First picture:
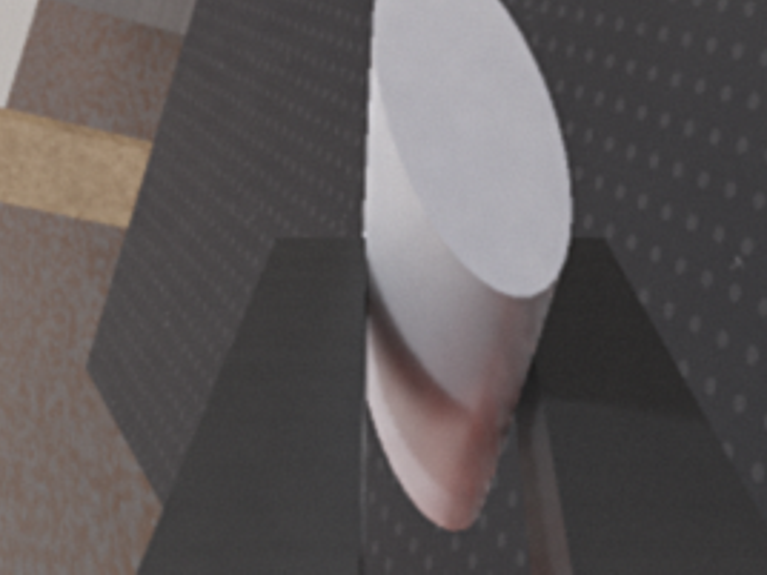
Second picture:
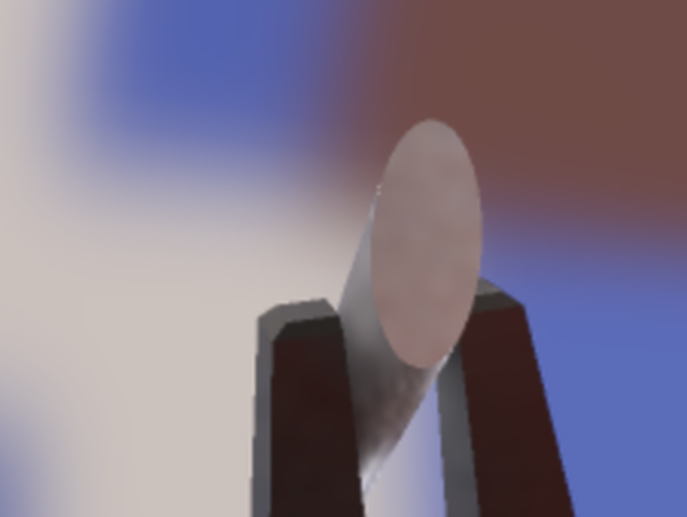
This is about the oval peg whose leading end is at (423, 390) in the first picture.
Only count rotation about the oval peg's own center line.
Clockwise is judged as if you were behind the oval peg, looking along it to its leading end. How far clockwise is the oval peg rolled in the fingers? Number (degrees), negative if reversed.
-15.0
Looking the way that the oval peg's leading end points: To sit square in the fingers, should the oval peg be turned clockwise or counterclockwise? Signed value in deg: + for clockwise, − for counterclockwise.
+15.0
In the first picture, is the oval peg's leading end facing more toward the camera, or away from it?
away
